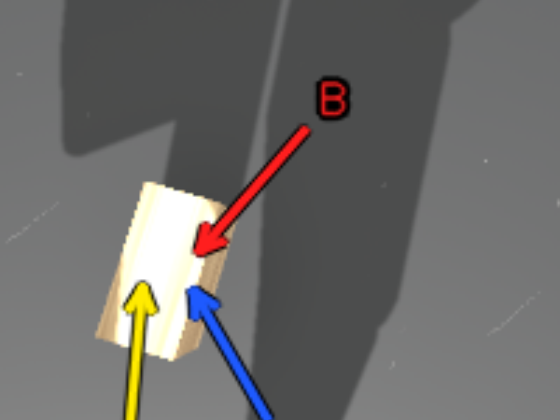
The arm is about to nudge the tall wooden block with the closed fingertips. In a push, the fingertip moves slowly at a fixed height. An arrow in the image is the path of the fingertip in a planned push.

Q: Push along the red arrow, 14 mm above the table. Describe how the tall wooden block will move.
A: It slides along with almost no turn.
